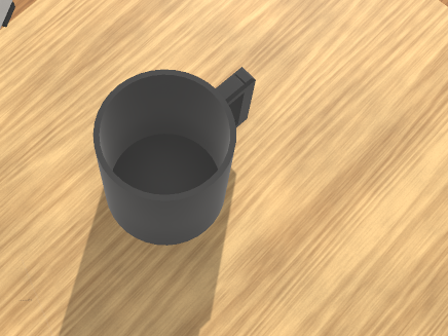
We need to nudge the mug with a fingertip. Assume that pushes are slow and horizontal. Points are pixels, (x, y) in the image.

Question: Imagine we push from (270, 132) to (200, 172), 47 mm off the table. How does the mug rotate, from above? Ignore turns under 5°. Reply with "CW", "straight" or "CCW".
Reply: CW

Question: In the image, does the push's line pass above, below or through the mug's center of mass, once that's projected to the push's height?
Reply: Below it

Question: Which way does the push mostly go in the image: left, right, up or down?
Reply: left
